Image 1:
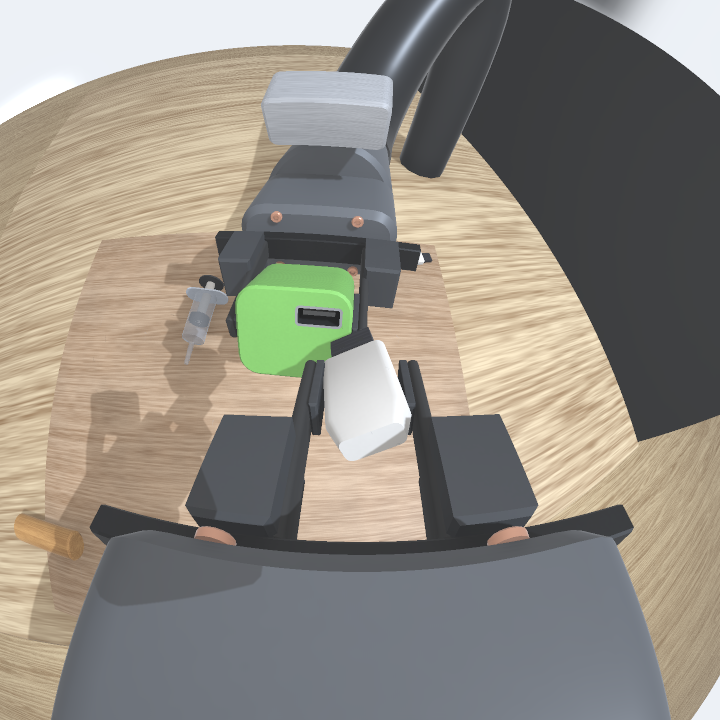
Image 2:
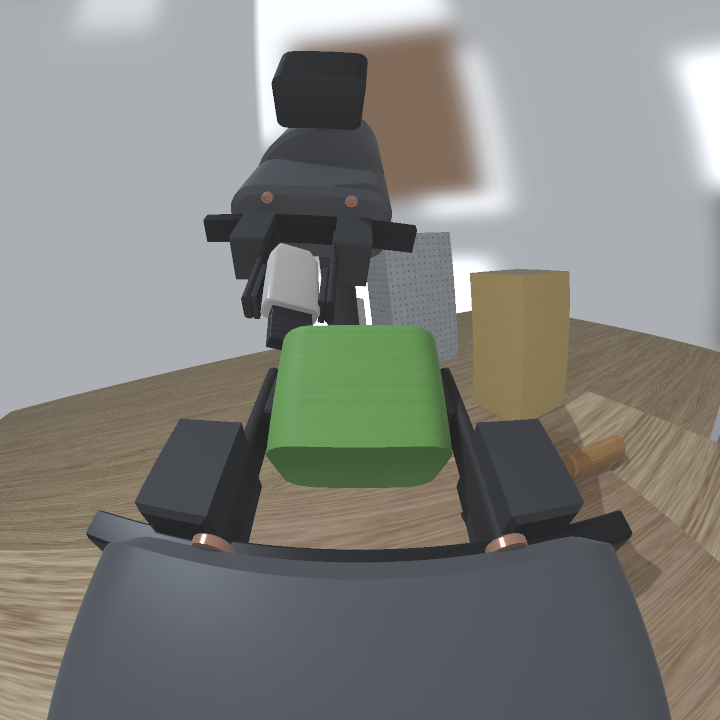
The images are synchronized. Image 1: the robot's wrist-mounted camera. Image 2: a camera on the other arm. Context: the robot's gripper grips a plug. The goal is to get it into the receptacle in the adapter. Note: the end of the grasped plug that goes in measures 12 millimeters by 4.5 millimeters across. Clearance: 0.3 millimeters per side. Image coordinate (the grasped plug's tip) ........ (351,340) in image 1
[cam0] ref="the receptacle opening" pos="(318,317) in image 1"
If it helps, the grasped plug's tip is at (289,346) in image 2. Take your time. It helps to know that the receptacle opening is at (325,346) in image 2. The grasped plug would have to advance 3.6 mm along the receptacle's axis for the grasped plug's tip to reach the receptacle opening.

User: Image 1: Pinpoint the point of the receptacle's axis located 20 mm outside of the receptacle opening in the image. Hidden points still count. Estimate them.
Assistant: (309,349)
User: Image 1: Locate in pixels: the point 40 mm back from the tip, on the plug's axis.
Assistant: (371,435)
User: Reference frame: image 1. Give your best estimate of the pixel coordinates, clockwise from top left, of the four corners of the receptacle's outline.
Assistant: (297,307), (340,311), (339,326), (297,323)
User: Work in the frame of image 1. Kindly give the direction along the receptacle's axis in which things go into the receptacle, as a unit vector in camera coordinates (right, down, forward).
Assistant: [0.00, -0.49, 0.87]
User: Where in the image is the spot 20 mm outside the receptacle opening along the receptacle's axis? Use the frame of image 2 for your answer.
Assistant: (330,290)
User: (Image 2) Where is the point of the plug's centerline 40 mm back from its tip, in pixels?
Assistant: (293,256)
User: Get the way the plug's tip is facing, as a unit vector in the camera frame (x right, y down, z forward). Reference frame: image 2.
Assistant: [0.11, 0.80, -0.58]
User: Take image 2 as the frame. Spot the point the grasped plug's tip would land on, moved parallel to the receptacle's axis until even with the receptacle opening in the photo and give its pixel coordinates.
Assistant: (287,358)
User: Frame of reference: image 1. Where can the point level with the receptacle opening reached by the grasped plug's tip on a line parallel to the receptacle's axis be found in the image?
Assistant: (352,335)
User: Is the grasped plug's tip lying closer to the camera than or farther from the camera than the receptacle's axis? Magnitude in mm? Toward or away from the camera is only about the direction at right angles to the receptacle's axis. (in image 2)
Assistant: Farther, 6.8 mm
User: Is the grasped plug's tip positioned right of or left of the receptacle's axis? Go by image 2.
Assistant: Left
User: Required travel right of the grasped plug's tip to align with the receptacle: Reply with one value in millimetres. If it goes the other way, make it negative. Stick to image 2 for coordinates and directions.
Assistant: 9.2
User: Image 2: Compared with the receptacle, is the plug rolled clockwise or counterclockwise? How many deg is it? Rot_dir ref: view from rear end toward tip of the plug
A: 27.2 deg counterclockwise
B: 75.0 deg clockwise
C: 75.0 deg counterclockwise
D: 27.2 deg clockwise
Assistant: A
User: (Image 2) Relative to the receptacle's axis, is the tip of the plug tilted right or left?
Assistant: Right
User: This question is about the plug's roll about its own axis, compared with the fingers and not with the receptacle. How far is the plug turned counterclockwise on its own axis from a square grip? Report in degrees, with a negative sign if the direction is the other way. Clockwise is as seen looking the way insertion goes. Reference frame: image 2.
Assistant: 21.2
